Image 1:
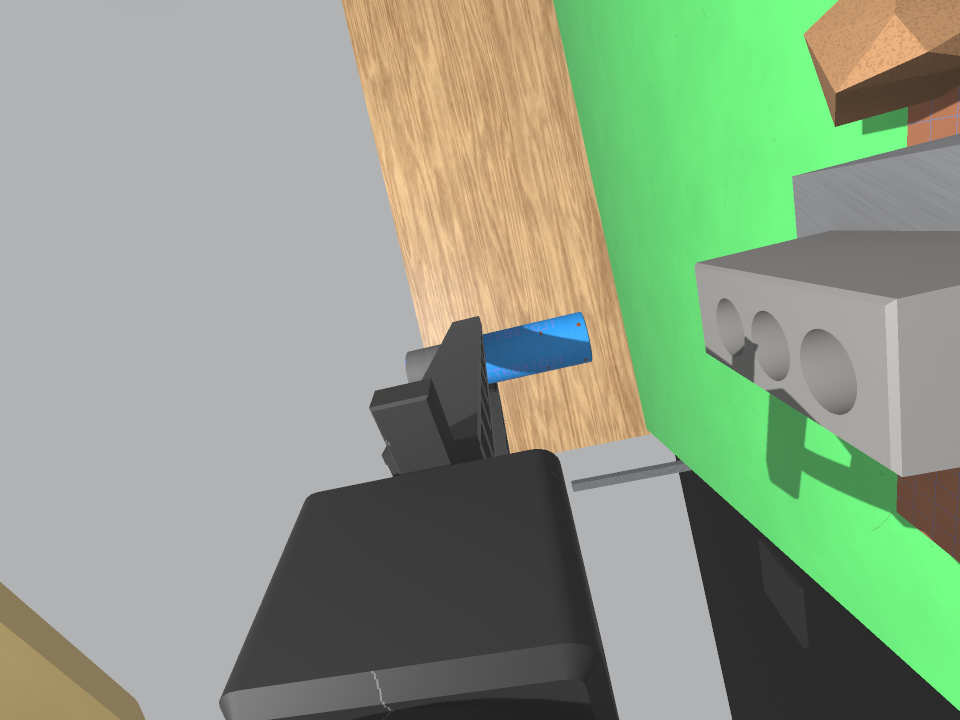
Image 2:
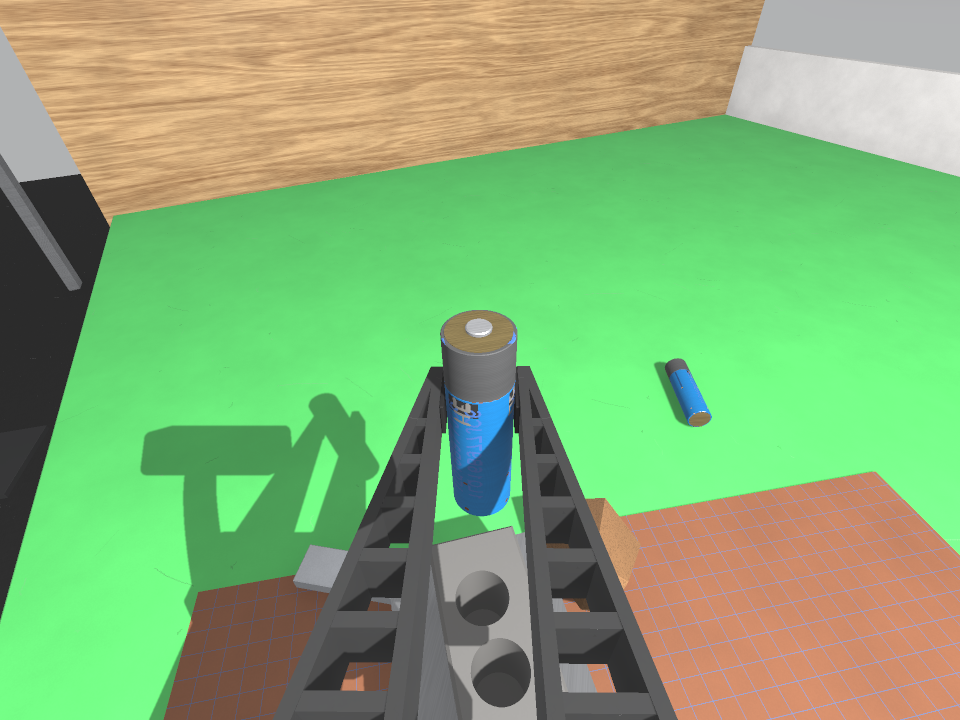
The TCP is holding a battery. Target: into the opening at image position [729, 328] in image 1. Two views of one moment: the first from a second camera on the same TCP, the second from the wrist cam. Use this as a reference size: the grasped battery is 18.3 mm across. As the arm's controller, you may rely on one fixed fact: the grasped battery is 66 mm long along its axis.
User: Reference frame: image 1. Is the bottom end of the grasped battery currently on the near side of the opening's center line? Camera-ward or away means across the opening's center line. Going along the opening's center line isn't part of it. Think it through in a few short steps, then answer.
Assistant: Image 1: tip at [586, 336], opening at [729, 328]
Image 2: tip at [481, 491], opening at [482, 597]
Let g be the gap along the axis, d the offset away from image 1's camera, and s the offset downward in image 1
s ≈ -7.7 mm
In image 1 it looks 44.3 mm out along the axis: 0.94 g + 0.35 d + 0.01 s = 44.3
In image 2 it looks 30.5 mm out along the axis: 0.4 g + 0.81 d - 0.44 s = 30.5
Solving: g = 42.6 mm, d = 12.4 mm
Final answer: No
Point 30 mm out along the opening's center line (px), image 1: [634, 349]
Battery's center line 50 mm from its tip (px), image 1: [451, 367]
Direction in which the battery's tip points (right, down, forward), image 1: [0.97, -0.22, -0.13]
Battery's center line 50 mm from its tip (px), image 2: [479, 377]
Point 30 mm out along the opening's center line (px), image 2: [481, 555]
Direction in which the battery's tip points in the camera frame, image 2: [0.01, 0.77, 0.64]
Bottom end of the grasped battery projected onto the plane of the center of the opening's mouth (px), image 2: [483, 557]
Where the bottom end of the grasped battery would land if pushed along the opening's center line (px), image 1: [709, 308]
